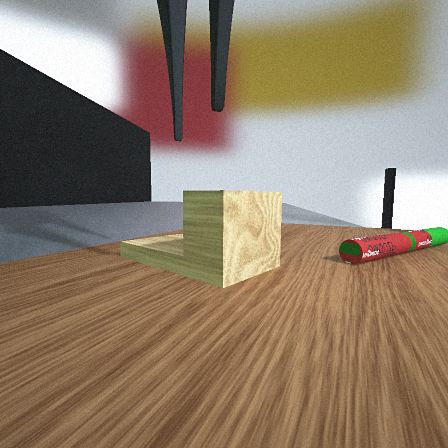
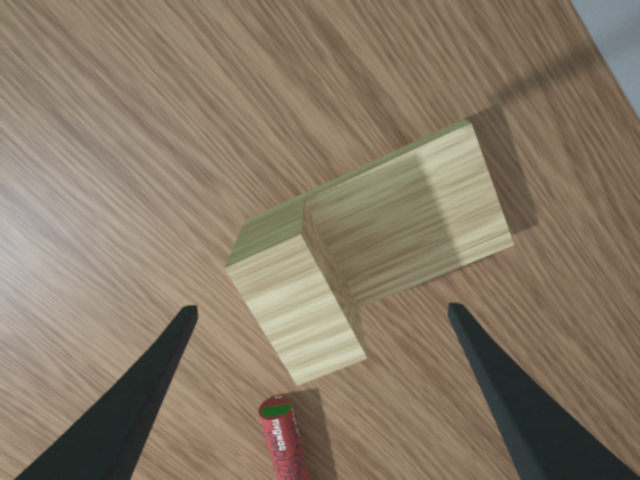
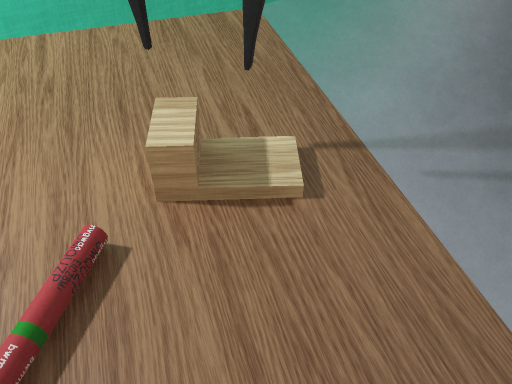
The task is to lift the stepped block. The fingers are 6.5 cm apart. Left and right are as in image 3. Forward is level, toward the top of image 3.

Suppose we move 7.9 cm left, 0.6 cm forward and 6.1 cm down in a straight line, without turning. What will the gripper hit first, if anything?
The stepped block
